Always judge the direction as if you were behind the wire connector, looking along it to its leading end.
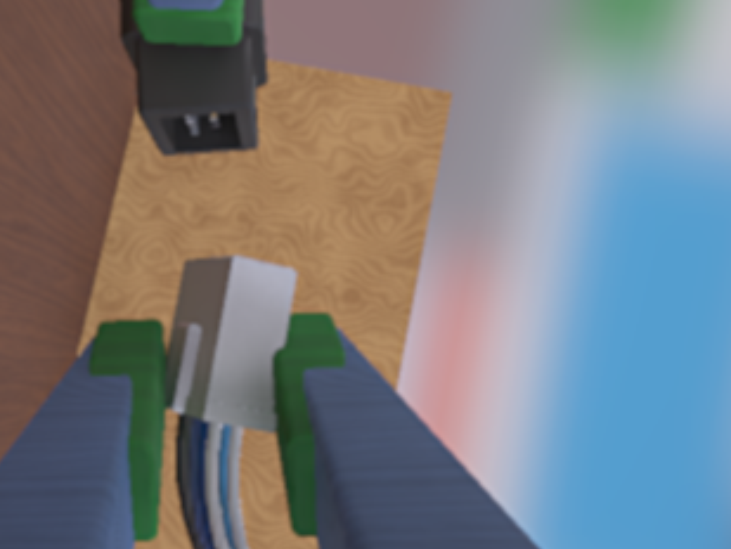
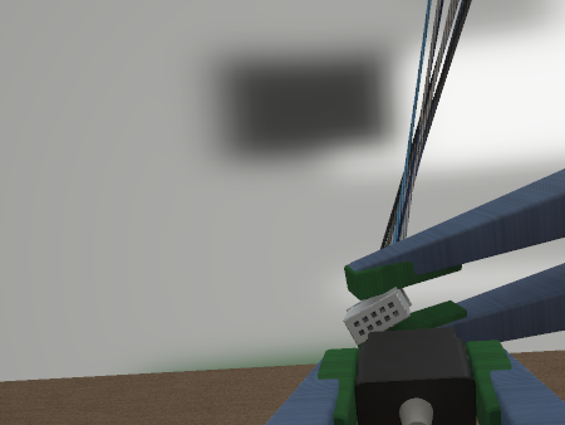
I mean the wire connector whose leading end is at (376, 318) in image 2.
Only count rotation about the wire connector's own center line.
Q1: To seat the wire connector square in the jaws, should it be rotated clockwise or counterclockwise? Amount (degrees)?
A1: counterclockwise, 22°
